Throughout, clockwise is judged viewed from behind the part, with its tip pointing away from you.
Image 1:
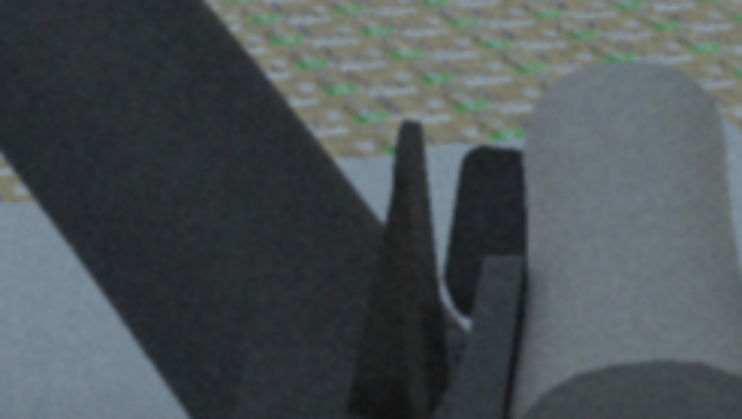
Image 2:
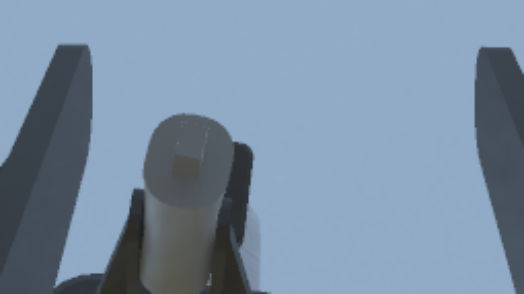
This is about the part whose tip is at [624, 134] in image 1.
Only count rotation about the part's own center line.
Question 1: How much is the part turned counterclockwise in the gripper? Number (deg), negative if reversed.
5

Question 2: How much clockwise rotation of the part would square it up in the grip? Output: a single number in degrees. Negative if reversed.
5

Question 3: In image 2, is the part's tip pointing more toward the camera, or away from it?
Toward
